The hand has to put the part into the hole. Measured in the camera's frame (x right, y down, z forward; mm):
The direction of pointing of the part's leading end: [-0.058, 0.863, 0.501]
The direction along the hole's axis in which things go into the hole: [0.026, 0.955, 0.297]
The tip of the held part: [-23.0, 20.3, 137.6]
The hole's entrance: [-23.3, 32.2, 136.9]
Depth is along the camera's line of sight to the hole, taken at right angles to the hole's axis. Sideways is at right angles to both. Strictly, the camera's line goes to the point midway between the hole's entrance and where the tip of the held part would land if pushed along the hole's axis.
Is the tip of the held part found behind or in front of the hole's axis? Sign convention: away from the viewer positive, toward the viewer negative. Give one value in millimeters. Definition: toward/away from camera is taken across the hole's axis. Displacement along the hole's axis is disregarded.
3.9
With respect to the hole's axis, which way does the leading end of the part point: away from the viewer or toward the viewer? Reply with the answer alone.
Away
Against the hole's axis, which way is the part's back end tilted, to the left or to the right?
Right
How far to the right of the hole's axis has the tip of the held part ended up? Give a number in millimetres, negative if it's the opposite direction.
1.4
